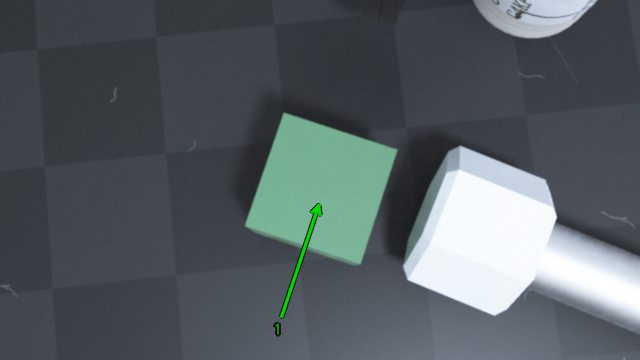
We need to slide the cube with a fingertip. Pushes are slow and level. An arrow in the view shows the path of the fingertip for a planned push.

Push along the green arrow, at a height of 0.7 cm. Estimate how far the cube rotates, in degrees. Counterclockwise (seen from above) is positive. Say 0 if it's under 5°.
0
